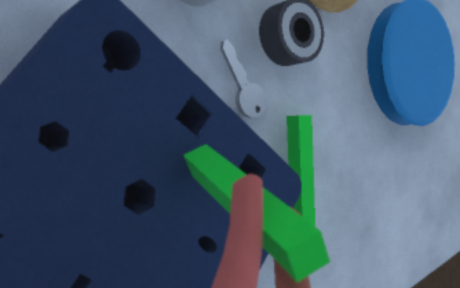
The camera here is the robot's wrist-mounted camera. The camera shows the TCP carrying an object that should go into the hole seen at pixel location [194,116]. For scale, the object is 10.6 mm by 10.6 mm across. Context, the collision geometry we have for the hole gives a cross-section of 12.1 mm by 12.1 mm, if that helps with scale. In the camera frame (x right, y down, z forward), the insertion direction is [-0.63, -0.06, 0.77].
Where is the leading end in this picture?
(199, 160)
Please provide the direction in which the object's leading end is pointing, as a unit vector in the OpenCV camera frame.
[-0.45, -0.31, 0.84]
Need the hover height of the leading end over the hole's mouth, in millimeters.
2.4 mm
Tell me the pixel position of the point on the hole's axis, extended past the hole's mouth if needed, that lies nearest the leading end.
(197, 116)
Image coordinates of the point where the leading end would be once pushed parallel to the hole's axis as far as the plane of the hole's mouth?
(196, 160)
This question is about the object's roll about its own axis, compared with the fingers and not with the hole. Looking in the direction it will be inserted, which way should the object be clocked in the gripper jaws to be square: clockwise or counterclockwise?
Counterclockwise
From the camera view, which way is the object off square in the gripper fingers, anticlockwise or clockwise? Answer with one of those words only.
clockwise
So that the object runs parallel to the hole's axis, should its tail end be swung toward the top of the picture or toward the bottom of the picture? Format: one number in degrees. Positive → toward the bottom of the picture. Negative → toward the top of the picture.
-14.0
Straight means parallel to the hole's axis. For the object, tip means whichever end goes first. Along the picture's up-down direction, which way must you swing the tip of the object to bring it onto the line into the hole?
Downward
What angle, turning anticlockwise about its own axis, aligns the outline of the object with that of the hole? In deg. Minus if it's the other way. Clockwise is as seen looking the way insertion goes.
+25.3
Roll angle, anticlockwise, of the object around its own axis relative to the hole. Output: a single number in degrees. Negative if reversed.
-25.3
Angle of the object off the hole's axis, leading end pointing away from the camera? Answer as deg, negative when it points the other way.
+12.0
